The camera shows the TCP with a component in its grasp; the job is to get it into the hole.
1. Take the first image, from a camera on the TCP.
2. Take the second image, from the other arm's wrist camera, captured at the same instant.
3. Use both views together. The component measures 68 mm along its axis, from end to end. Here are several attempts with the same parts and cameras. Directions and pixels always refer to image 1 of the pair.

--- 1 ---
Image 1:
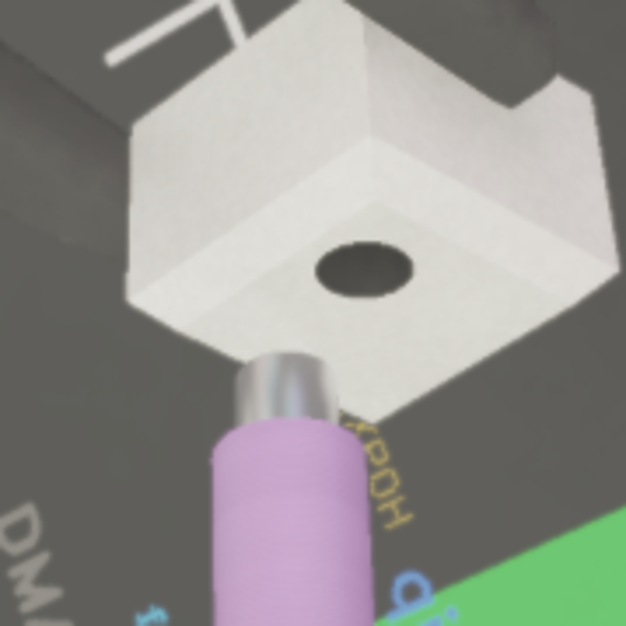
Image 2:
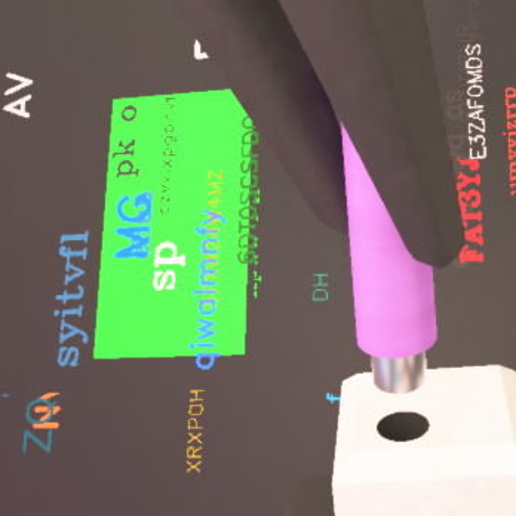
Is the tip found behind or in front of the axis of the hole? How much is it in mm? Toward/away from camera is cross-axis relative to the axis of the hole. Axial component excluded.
4.8 mm in front

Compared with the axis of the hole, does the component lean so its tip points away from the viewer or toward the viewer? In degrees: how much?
0°

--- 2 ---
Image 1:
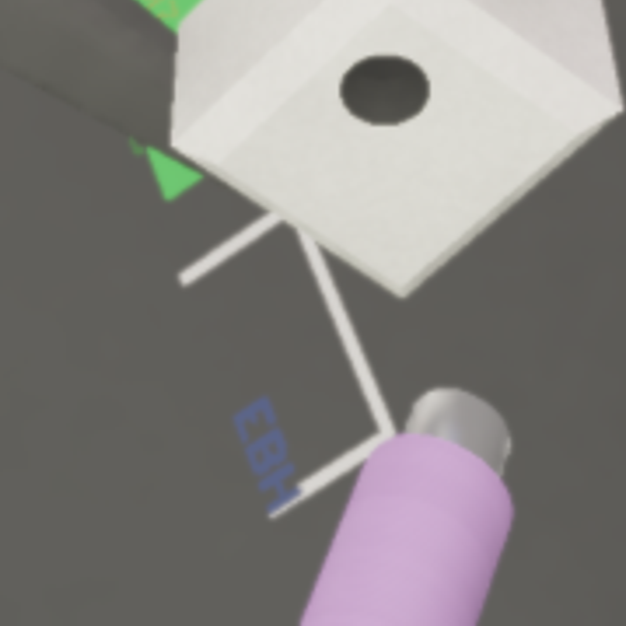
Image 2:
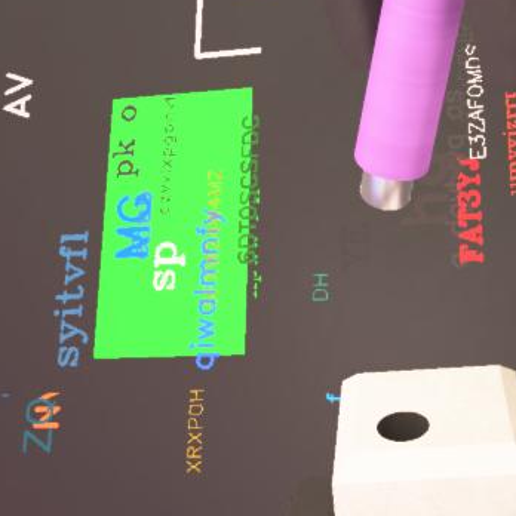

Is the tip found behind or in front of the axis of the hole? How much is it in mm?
2.9 mm behind
